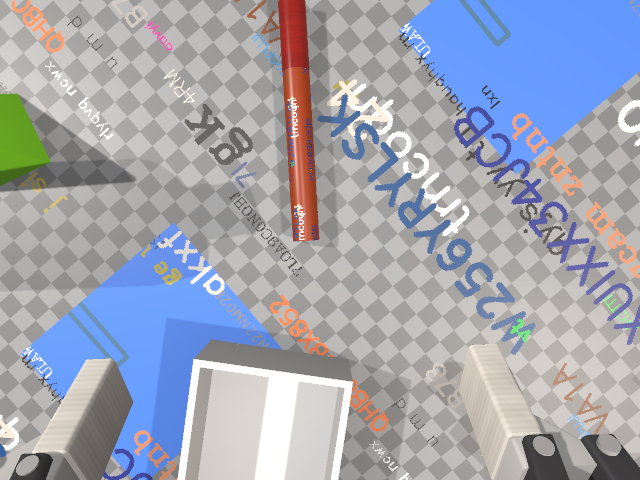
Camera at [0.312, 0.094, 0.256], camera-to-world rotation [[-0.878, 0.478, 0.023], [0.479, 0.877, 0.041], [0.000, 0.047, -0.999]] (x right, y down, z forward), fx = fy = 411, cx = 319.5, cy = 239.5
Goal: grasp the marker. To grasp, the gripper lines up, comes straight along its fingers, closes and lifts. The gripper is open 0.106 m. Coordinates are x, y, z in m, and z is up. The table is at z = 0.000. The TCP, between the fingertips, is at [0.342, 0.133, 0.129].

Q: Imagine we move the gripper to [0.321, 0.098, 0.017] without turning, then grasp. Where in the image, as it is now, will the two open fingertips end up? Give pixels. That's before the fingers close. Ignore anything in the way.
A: [217, 237] and [399, 230]

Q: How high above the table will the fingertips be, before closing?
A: 0.017 m

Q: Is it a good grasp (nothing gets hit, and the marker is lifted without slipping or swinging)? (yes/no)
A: no

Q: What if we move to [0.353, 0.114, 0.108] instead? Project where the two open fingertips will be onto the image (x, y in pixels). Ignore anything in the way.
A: [101, 329] and [392, 318]

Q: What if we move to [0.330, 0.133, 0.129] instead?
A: [157, 363] and [496, 350]

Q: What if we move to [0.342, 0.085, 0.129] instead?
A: [49, 249] and [391, 235]
